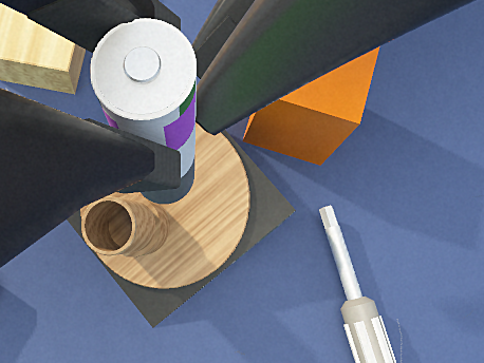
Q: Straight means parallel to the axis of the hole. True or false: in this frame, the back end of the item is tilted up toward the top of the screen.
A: True

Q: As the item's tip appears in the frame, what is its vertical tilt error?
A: Tip tilted down

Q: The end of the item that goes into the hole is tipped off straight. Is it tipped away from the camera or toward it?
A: away

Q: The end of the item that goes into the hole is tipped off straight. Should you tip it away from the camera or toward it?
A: toward

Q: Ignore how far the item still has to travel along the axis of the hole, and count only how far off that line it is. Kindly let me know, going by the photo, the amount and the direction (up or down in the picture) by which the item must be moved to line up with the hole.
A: Down, 19 mm

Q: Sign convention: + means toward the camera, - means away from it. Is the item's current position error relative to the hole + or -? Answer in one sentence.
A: The error is +.

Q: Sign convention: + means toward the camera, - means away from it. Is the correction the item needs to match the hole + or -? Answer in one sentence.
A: The correction is -.

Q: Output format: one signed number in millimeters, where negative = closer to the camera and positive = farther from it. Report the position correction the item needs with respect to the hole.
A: 25
